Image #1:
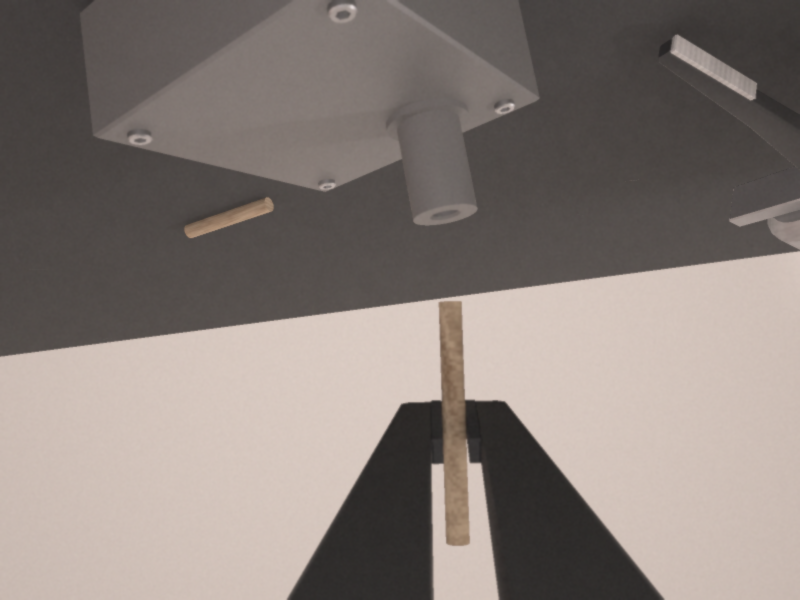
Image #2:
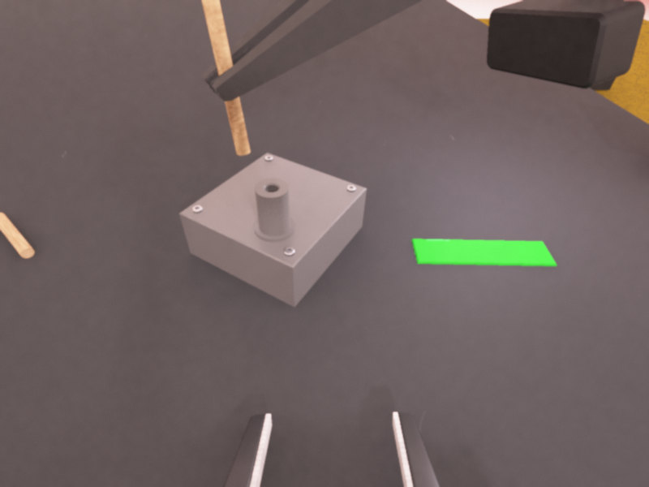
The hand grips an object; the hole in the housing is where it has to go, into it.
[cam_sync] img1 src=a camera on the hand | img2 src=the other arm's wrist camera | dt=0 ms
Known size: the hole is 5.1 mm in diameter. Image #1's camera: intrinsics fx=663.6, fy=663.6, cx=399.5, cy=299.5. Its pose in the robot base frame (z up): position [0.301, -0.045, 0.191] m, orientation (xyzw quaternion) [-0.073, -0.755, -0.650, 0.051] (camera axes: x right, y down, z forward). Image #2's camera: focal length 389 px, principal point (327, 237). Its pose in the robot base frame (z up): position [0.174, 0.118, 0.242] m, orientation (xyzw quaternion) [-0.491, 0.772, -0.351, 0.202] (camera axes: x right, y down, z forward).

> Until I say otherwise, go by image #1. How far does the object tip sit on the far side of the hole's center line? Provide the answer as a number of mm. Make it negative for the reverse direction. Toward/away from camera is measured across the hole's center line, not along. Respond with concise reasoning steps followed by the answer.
Image #1: tip at (450, 301), hole at (445, 215)
Image #2: tip at (243, 152), hole at (271, 187)
Let g be the gap along the axis, d the offset away from image #1's camera, and s the offset to the right in image #1
s ≈ -2.3 mm
In image #1 it looks 17.6 mm out along the axis: 0.97 g + 0.26 d = 17.6
In image #2 it looks -8.7 mm across the axis (right is positive): -0.93 d + 0.36 s = -8.7
Solving: g = 15.9 mm, d = 8.5 mm
Answer: 8.5
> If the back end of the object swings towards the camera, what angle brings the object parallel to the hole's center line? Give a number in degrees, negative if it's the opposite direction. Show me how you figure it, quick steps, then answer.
If it were straight, the object would be seen about 82° from end-on
It's seen about 85° from end-on
Its back end leans 85 - 82 = 3° away from the camera, so its tip points towards the camera
Answer: 3
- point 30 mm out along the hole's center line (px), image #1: (474, 366)
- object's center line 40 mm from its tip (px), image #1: (456, 501)
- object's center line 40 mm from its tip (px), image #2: (215, 21)
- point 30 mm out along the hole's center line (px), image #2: (265, 111)
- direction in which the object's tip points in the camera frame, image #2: [0.08, 0.81, 0.58]
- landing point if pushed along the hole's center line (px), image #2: (248, 190)
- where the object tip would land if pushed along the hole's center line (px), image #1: (436, 227)
